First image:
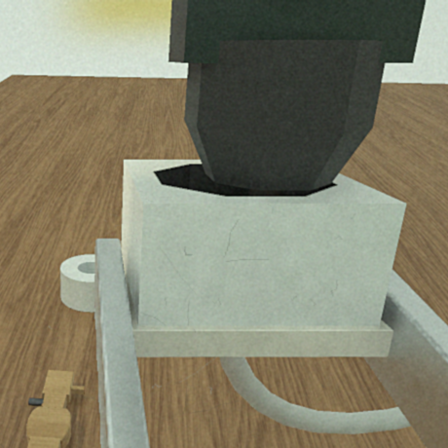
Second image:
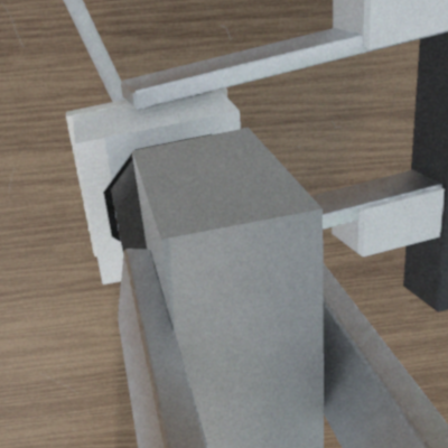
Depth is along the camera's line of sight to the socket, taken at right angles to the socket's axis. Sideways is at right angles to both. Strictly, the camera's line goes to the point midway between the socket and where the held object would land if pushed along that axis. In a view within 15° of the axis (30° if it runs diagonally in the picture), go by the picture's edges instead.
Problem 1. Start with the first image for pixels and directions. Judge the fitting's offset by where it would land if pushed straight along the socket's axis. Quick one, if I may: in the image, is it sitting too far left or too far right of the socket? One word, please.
right

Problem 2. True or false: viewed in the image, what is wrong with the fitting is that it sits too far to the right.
True

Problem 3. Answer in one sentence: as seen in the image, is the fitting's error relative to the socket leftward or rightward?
Its error is rightward.
